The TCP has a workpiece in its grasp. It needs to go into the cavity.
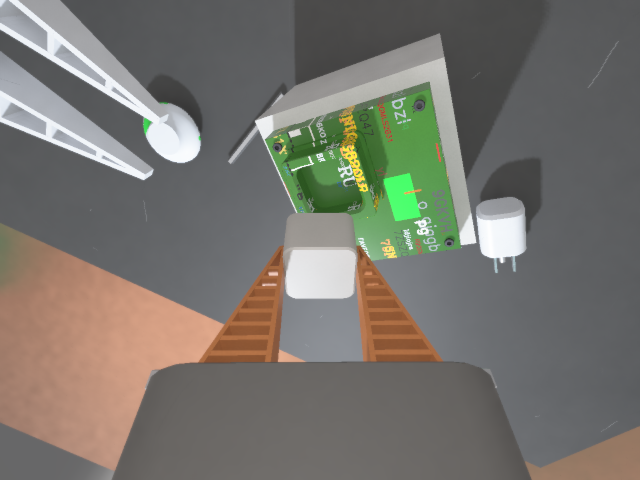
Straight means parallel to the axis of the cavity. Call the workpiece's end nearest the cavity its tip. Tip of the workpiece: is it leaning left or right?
Left.

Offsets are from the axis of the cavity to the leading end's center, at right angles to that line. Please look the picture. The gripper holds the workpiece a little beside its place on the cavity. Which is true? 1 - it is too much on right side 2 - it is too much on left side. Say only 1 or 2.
1

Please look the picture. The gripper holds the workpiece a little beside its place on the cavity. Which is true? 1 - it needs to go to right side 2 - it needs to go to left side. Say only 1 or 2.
2

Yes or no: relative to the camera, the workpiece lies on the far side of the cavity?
Yes

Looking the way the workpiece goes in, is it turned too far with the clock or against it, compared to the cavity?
With it

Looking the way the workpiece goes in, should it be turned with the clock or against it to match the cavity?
Against it
